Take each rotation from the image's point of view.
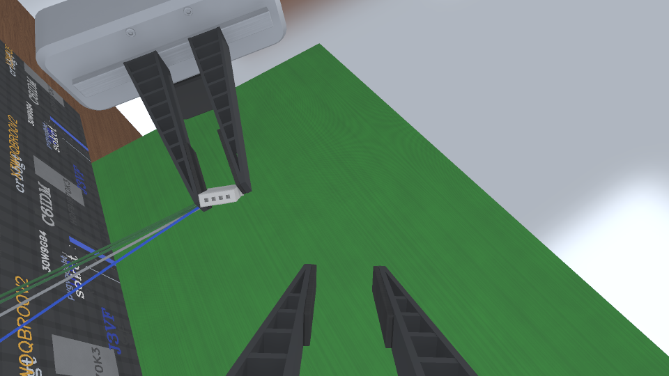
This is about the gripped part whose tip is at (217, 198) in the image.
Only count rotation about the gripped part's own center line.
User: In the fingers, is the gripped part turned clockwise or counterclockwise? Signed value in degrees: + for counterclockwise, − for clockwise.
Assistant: -14.8
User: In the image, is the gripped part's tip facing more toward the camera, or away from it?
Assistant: Toward
